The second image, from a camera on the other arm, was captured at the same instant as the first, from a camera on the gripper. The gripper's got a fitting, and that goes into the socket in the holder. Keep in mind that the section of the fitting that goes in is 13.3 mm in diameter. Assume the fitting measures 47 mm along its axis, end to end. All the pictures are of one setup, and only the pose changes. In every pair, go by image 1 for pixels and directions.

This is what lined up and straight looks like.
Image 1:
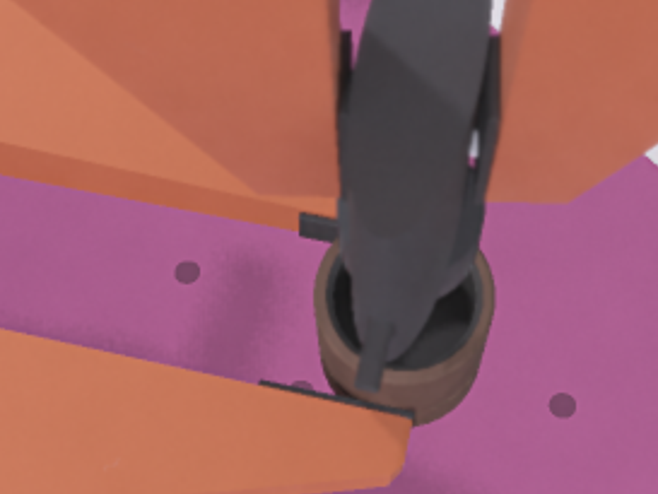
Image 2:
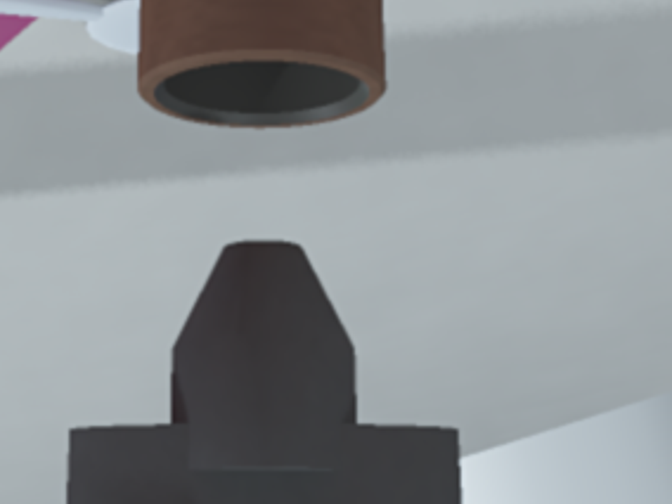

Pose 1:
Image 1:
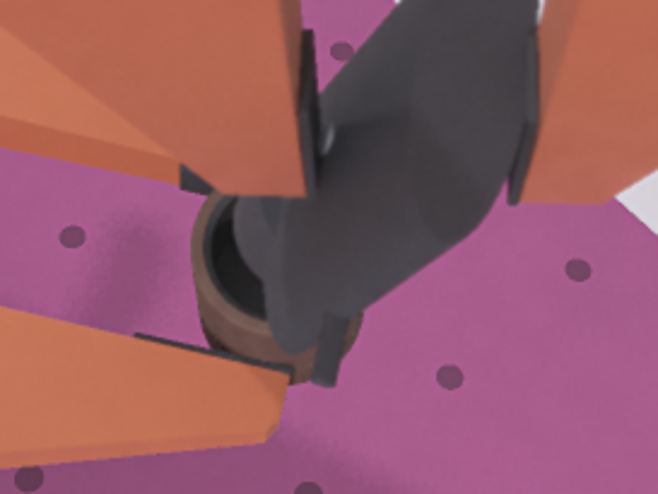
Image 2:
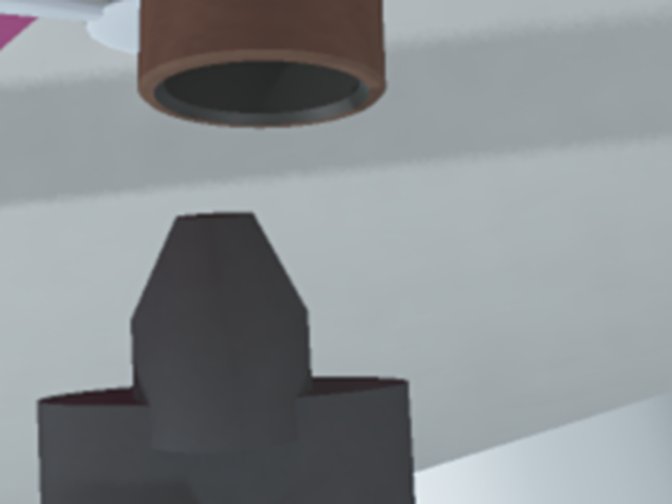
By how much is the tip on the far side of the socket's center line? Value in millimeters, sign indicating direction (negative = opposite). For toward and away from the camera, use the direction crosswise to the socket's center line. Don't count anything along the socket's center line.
-3.6
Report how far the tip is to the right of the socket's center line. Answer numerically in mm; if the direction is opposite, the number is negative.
-0.5
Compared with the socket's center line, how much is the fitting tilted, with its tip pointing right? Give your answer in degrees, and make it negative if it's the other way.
-17

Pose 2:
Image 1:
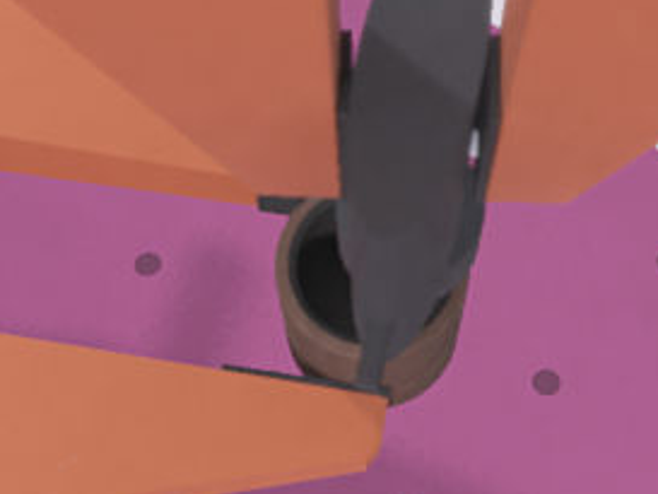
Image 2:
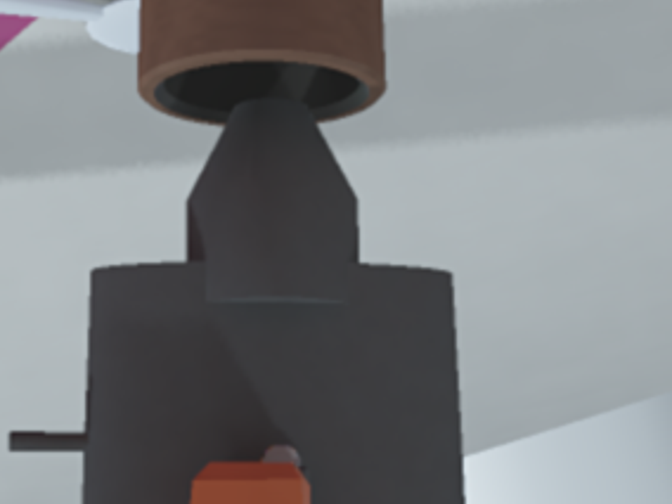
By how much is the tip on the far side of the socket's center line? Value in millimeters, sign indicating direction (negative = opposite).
0.4
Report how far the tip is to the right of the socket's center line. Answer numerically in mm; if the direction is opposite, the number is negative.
3.4
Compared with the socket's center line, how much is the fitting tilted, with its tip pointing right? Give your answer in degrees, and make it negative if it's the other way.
0
